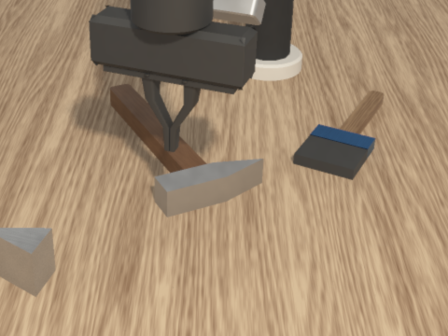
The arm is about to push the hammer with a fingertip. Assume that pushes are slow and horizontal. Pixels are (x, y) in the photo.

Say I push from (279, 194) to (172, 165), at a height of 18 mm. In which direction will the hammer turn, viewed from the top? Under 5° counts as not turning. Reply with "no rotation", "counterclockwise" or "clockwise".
counterclockwise
